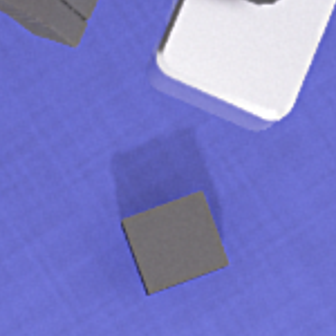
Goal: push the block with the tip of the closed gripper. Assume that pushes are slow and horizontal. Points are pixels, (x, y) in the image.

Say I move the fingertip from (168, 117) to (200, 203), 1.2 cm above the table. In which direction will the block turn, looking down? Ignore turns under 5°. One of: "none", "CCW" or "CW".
CW
